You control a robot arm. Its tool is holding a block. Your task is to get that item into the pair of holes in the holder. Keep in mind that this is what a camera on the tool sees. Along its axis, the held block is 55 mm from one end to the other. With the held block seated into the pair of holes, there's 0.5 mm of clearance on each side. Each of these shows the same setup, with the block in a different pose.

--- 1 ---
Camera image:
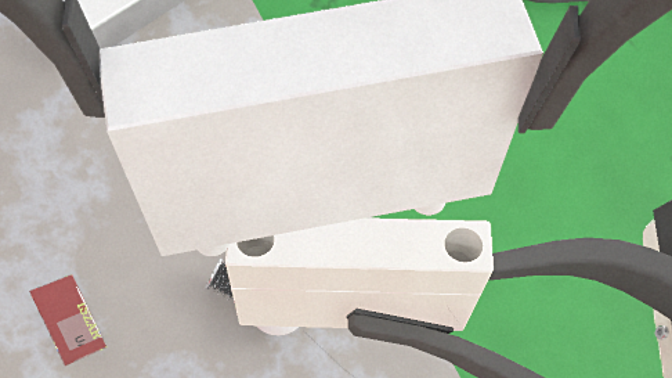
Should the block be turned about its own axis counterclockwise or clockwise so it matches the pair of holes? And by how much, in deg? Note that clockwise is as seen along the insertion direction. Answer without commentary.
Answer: Clockwise, 13°
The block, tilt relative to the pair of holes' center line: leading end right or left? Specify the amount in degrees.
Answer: Right, 1°
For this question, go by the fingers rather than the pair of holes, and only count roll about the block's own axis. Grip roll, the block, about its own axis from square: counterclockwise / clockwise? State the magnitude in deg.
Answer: Counterclockwise, 13°
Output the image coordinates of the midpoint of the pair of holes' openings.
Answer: x=359, y=242
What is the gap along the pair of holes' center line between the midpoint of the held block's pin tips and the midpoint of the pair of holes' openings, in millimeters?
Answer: 9.9 mm

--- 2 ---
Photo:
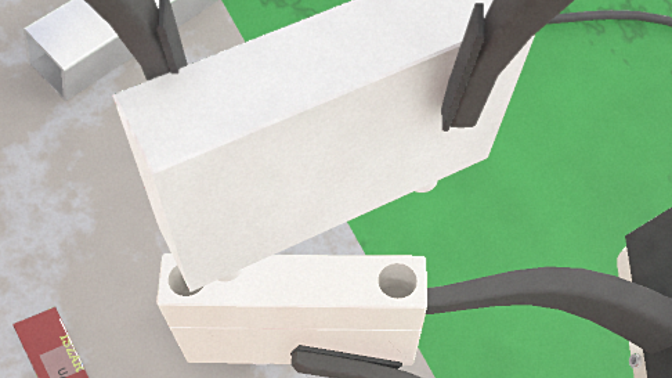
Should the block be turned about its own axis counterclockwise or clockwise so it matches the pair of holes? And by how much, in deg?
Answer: Clockwise, 29°
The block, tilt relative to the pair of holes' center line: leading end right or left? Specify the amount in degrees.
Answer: Left, 3°
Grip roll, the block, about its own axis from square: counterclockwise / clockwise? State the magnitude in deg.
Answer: Counterclockwise, 29°
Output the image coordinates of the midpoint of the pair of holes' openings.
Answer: x=291, y=279
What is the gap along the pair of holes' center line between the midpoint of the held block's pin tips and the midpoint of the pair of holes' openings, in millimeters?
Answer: 11.3 mm

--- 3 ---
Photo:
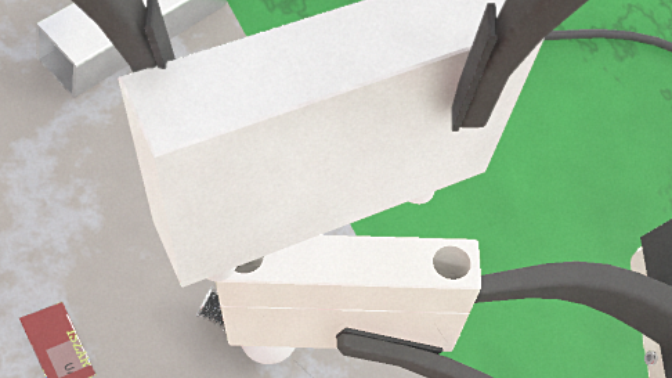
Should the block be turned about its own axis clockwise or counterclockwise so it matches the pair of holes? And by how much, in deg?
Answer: Clockwise, 27°
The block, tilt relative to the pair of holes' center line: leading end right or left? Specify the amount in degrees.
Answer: Left, 2°
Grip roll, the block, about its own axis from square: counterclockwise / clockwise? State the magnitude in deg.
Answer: Counterclockwise, 27°
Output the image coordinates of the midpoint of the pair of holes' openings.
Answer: x=348, y=259
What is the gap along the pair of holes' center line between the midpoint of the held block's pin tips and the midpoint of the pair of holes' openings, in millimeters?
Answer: 12.4 mm

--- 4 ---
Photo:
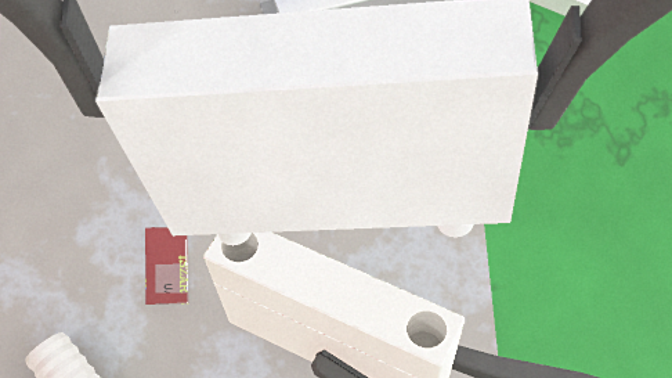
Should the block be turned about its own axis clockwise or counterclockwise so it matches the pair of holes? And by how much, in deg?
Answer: Clockwise, 26°
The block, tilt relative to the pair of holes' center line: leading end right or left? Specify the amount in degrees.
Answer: Right, 4°
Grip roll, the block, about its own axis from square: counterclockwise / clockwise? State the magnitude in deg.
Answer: 0°
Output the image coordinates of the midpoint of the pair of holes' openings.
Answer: x=330, y=285
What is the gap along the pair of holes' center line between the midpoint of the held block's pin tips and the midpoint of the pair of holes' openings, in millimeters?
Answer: 12.7 mm

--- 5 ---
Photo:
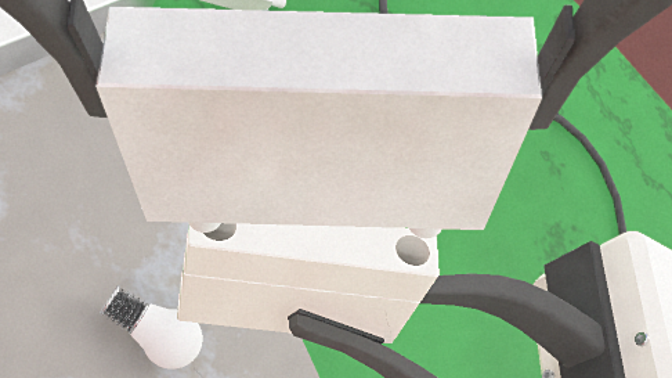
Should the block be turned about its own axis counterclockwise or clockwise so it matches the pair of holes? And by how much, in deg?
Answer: 0°
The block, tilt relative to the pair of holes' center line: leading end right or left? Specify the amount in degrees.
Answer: Right, 9°
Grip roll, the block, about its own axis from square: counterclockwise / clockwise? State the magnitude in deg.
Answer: 0°
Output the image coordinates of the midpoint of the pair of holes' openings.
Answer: x=317, y=237
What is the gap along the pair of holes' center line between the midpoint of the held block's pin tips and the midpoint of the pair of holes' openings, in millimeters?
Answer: 15.7 mm
